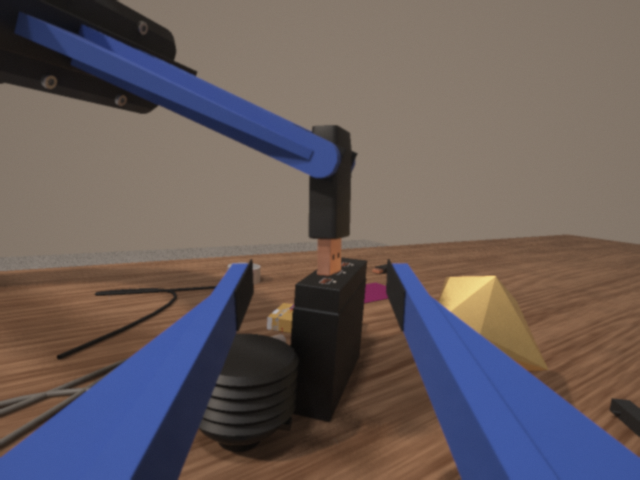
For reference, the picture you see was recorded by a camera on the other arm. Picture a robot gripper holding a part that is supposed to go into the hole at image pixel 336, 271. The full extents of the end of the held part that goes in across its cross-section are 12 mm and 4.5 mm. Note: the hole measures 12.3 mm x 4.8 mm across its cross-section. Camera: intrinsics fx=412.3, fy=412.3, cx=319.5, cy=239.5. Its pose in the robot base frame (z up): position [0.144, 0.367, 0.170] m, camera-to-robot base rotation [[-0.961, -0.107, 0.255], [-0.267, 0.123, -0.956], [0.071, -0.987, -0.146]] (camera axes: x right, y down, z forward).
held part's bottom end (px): [329, 272]
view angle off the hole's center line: 77 degrees
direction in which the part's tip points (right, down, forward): [-0.02, 1.00, 0.09]
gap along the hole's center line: 0.0290 m
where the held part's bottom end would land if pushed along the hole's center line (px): [323, 353]
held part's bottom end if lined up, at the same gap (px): [340, 228]
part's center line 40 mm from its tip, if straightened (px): [338, 152]
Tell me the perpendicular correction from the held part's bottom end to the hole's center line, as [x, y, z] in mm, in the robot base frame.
[25.3, -128.2, 0.0]
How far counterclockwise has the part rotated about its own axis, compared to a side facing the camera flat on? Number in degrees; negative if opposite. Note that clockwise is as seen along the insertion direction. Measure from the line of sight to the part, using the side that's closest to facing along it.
-19
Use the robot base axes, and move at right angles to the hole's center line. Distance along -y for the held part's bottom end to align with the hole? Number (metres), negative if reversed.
0.1282
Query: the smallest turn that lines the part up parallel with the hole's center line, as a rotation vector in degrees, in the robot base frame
[-3, -4, 0]
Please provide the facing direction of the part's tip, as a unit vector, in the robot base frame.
[-0.07, 0.04, -1.00]
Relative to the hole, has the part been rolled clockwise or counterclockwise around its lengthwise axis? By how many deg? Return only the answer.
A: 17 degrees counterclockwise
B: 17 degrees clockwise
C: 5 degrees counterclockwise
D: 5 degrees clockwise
D
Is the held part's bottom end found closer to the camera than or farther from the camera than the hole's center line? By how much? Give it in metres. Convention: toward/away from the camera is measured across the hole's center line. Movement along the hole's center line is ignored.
Can't tell exactly from this view: probably between 0.1380 m closer and 0.1250 m closer. I'd look again from closer, or from another side.
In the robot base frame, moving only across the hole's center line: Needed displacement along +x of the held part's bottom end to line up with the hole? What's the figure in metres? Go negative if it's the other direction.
0.0253
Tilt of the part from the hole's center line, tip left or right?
right
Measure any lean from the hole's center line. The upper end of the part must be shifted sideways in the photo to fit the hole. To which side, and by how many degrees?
Right, 3°
